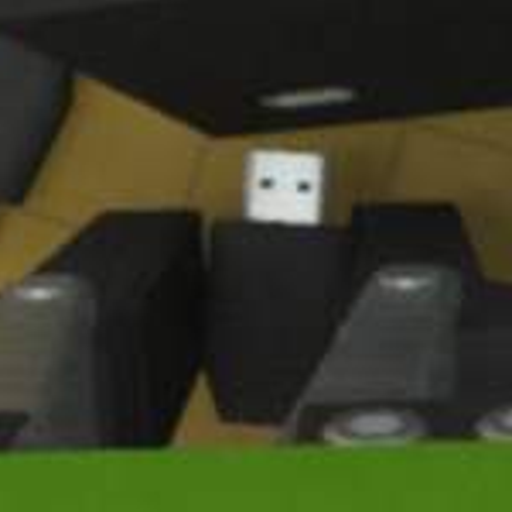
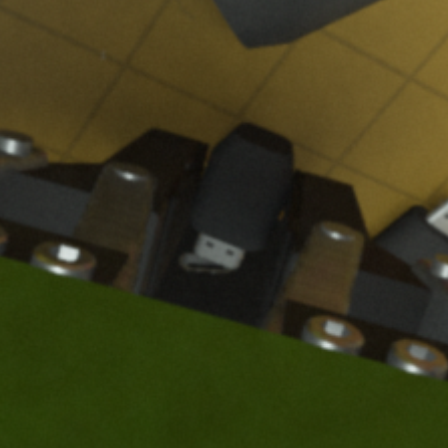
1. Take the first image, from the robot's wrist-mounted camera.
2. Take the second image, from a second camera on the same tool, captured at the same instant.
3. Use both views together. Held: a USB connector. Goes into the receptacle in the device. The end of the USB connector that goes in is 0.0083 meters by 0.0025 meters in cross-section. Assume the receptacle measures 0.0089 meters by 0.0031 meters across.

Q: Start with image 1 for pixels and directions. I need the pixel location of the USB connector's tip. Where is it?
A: (288, 153)

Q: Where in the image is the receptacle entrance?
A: (307, 98)

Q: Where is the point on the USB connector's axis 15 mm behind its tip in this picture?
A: (277, 306)

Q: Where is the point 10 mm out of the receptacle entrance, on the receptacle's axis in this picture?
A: (310, 195)

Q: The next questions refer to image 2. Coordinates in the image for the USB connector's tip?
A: (216, 258)

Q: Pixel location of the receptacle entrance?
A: (207, 262)

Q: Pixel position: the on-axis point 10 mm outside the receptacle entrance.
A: (216, 223)

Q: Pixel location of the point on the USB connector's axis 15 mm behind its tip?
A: (242, 193)

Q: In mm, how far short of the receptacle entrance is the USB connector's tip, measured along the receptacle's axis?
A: 6.8 mm

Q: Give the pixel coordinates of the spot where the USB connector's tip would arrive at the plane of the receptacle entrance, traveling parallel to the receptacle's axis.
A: (209, 284)

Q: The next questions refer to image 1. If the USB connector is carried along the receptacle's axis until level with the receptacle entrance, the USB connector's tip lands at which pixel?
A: (287, 85)

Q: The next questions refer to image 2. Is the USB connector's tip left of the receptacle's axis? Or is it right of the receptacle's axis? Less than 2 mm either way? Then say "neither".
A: neither

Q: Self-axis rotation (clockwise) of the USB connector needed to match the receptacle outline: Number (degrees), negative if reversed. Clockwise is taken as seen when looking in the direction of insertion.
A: -19

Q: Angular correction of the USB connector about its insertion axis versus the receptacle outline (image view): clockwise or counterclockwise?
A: counterclockwise

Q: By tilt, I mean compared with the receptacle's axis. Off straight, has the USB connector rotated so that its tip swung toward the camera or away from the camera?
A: Toward the camera

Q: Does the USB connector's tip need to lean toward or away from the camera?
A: It needs to lean away from the camera.

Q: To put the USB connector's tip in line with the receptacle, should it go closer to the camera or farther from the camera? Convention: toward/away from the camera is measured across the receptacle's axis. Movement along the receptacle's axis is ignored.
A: Farther

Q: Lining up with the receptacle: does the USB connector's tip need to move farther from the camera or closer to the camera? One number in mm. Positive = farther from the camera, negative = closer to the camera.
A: 5.2

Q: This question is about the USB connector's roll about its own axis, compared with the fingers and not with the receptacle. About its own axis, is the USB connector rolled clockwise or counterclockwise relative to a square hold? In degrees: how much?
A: 3° clockwise

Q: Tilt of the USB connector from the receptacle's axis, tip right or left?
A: Left

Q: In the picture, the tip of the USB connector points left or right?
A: left
